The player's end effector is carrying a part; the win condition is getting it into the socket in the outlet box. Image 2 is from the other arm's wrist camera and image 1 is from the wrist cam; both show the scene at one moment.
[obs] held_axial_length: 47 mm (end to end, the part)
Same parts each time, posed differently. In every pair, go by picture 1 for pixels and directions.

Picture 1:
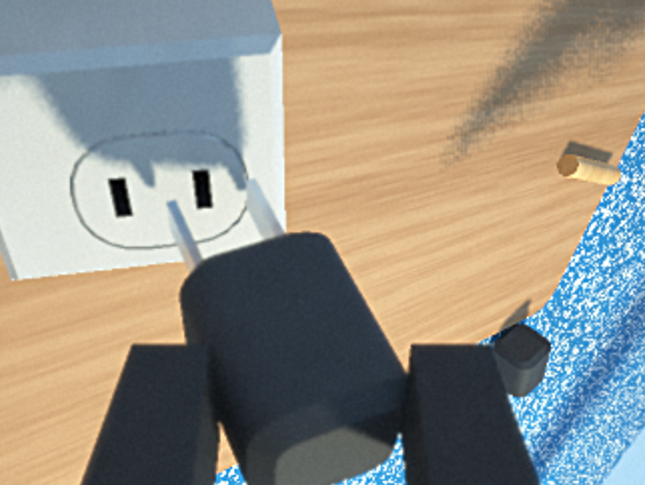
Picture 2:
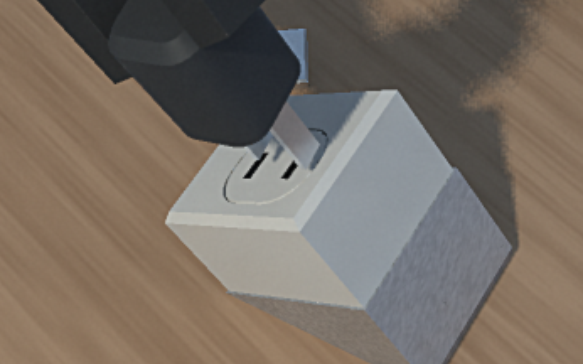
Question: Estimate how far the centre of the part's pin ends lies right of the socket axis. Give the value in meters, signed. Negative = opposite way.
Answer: +0.0074
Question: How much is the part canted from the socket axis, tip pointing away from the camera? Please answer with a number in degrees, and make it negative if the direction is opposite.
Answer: -8
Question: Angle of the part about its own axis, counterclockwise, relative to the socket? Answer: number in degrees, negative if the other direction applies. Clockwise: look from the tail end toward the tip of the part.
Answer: 0
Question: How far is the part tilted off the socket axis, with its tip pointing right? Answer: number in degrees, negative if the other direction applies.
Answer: -14
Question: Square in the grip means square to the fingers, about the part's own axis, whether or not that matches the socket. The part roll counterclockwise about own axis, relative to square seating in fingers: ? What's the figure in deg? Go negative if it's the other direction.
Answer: -3
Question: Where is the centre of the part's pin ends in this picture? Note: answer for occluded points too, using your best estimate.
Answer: (211, 202)
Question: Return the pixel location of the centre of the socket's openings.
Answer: (161, 193)

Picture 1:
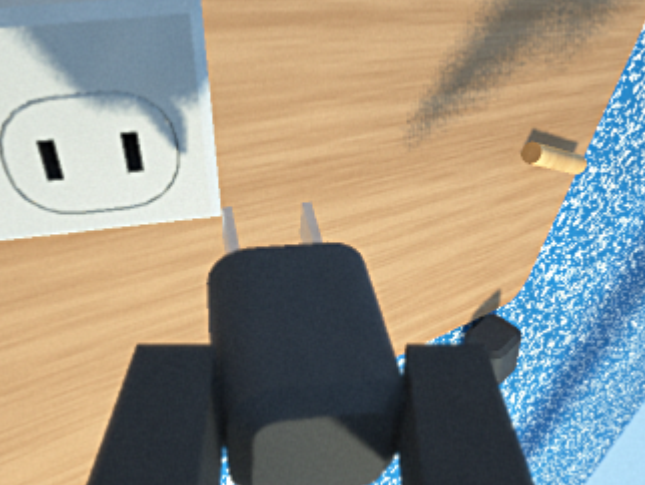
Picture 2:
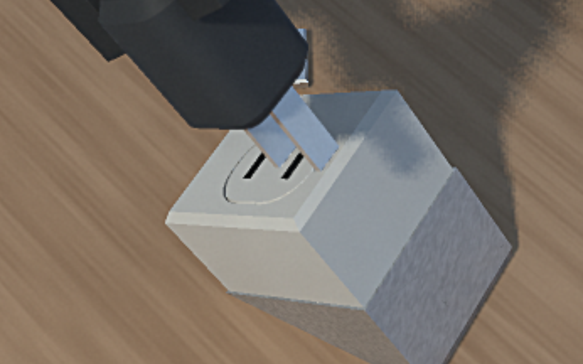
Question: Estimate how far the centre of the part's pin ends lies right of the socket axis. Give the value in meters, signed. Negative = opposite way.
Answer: +0.0260
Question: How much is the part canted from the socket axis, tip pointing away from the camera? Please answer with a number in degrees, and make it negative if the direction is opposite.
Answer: 0
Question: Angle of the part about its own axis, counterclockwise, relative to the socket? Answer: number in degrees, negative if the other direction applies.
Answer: -3
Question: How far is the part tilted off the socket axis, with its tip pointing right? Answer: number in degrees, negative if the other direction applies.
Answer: 0
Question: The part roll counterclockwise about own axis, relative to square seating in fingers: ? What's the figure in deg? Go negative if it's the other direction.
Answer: -4
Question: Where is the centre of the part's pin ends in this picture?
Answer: (266, 218)
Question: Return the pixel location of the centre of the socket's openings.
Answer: (91, 156)
